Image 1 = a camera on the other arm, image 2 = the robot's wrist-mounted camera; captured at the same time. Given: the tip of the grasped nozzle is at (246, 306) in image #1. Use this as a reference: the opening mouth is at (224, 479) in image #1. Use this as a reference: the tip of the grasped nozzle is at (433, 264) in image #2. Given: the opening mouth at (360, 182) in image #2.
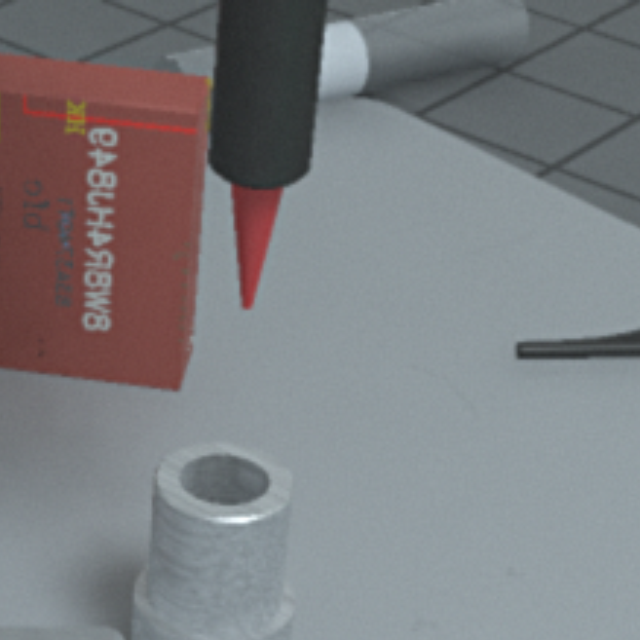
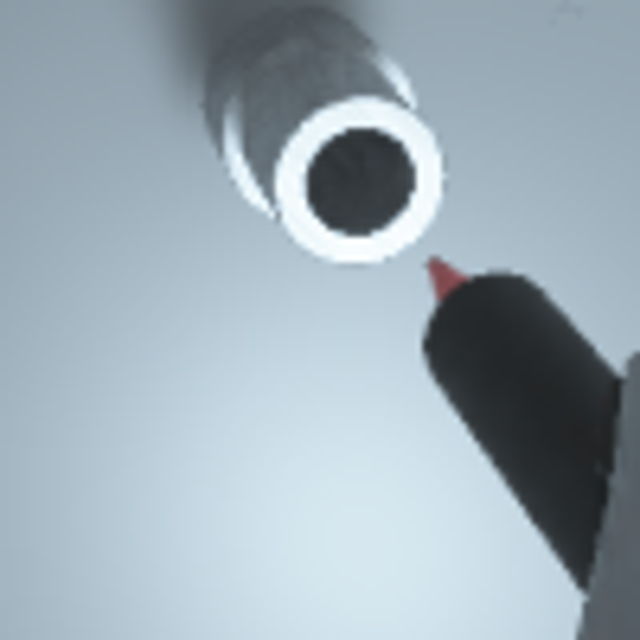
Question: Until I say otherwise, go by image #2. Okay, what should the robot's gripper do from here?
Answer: It's lined up and straight, so guide it straight in.
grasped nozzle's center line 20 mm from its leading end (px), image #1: (258, 171)
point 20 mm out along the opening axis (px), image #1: (234, 359)
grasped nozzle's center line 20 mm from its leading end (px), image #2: (488, 334)
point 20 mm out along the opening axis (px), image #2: (403, 239)
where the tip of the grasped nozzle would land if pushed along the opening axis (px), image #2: (369, 181)
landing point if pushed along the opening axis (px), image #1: (231, 479)
